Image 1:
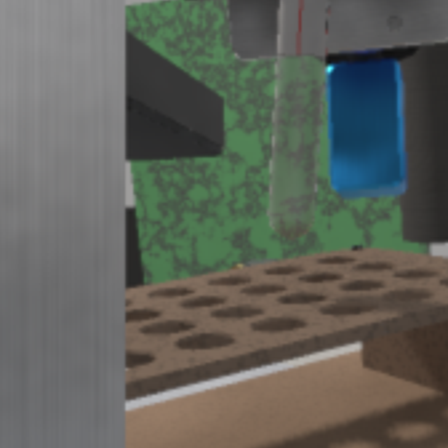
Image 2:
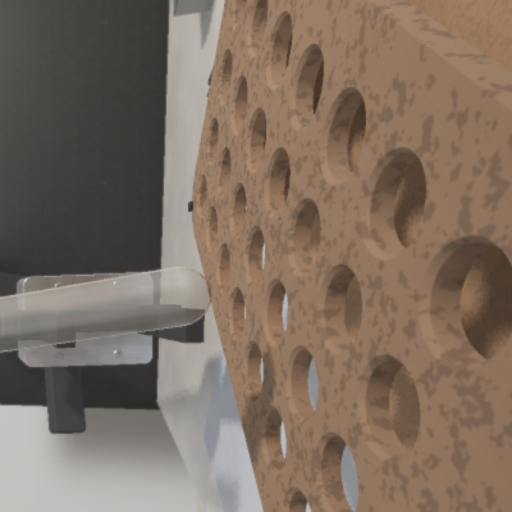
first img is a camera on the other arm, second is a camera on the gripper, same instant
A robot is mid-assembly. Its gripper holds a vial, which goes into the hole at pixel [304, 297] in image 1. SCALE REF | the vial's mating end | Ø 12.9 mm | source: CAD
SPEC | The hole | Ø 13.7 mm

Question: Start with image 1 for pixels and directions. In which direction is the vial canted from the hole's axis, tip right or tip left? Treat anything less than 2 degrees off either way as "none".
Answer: Left
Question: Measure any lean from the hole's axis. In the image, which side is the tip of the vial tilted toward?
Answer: Left
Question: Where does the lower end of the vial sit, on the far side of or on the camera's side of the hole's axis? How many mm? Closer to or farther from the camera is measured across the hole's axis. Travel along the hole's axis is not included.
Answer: Far side, 10.1 mm
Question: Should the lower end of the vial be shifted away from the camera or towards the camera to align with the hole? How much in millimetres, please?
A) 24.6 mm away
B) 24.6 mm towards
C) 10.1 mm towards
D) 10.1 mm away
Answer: C
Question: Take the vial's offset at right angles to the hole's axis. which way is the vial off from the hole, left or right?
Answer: left
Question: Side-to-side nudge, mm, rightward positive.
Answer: 2.4 mm
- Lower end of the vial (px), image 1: (290, 237)
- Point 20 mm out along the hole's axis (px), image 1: (298, 224)
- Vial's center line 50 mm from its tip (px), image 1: (301, 49)
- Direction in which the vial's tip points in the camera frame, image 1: [-0.06, 0.96, 0.27]
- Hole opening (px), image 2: (274, 312)
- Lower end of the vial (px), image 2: (210, 291)
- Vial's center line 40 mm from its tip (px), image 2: (23, 321)
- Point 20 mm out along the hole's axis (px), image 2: (177, 314)
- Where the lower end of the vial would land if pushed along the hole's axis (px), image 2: (291, 289)
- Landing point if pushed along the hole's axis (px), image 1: (294, 291)
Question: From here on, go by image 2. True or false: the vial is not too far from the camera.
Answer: True
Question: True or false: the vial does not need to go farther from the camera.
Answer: False
